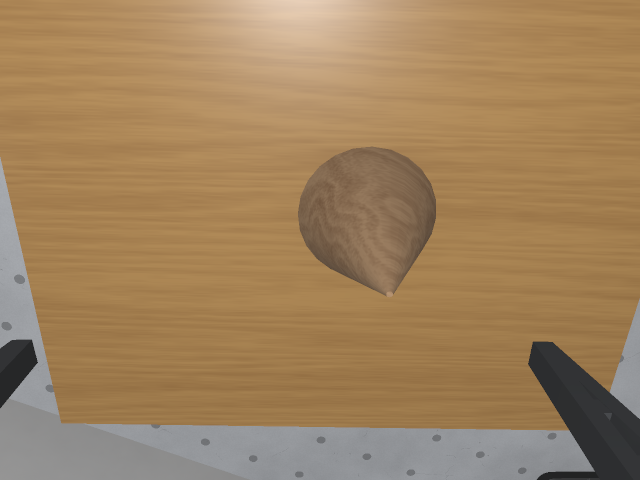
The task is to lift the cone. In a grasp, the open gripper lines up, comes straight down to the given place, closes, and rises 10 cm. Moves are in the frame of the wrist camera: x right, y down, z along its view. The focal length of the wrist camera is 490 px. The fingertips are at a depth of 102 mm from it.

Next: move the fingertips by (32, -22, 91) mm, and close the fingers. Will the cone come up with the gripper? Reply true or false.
false

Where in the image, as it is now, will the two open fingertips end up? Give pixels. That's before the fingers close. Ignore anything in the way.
(252, 242) and (513, 244)

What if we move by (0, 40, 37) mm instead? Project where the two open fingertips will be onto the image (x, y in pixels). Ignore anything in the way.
(110, 461) and (474, 462)

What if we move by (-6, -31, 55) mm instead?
(117, 216) and (439, 218)

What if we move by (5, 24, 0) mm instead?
(60, 467) and (555, 467)

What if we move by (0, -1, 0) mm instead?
(34, 345) and (530, 347)
